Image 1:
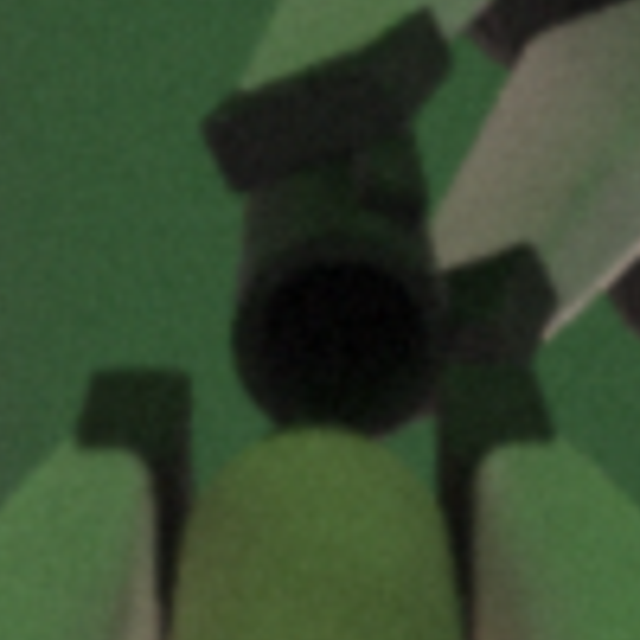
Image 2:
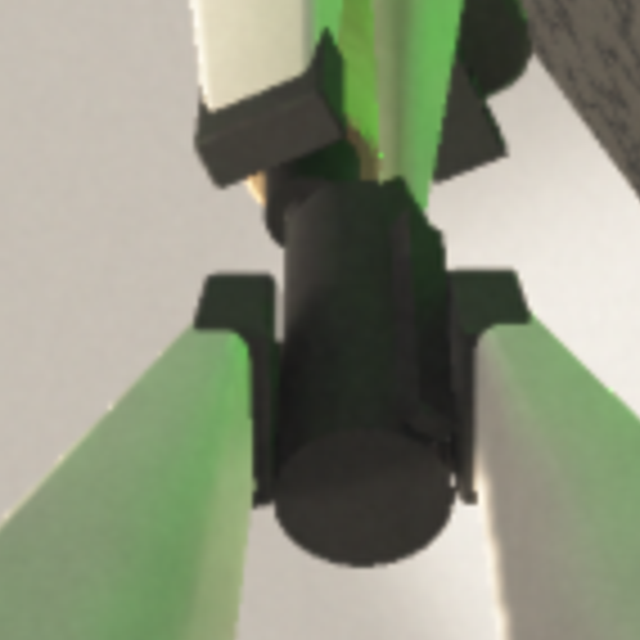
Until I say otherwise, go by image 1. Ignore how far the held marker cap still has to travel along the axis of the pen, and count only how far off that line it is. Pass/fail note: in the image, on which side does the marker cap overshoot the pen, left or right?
Right
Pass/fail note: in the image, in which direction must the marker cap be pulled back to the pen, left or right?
Left
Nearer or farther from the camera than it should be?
nearer
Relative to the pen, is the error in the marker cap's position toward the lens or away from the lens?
Toward the lens
